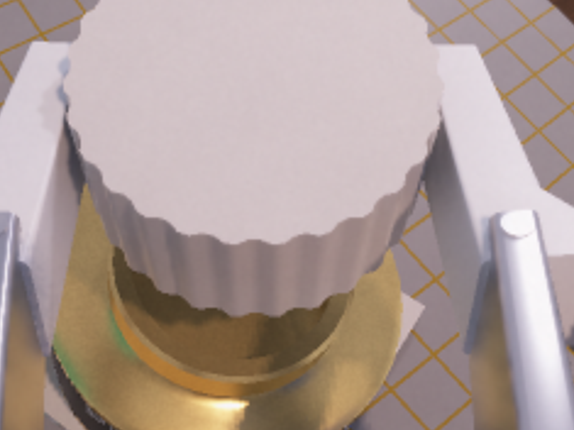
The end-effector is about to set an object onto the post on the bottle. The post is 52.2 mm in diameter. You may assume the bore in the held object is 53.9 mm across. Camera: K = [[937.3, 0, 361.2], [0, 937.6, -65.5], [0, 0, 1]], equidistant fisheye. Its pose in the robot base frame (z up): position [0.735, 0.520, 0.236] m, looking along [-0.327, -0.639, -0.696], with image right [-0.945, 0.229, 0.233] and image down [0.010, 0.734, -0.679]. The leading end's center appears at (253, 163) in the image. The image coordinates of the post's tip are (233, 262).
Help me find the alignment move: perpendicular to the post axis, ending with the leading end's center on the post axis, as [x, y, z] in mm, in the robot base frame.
[0.3, 4.9, 0.0]
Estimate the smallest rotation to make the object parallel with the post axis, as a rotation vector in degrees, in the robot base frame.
[-2, -8, 0]
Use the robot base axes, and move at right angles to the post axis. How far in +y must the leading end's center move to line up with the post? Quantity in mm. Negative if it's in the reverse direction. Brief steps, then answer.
Move right ≈ 1.7 mm, along [-0.91, 0.41, 0.00]
Move away from the camera ≈ -4.6 mm, along [-0.41, -0.91, 0.00]
y: 1.7 × 0.41 + -4.6 × -0.91 = 4.9 mm
Answer: 4.9
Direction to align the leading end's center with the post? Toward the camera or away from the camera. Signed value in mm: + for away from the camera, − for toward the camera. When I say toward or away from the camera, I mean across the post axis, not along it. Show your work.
Leading end at (253, 163), post at (233, 262)
Gap along the axis ≈ 34.1 mm
Pushed straight on, it lands at (231, 241)
Its miss has a component of 19.6 px away from the camera
Scale that way ≈ 4.27 px/mm
Offset = 19.6 / 4.27 = 4.6 mm
Answer: -4.6
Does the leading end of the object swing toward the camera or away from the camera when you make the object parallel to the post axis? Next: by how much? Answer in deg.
Toward, 2°
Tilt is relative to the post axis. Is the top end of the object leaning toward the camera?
Yes
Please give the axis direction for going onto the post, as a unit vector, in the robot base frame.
[0.00, 0.00, -1.00]
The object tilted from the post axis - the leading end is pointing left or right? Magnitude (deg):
Right, 8°
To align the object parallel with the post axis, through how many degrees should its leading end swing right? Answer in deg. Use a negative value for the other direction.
-8
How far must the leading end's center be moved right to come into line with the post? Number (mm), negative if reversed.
1.7
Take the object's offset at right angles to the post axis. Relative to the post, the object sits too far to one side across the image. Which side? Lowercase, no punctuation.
left
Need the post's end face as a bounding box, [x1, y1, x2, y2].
[112, 159, 350, 376]
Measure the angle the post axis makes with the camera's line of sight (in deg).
24°
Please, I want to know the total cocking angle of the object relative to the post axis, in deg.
8°
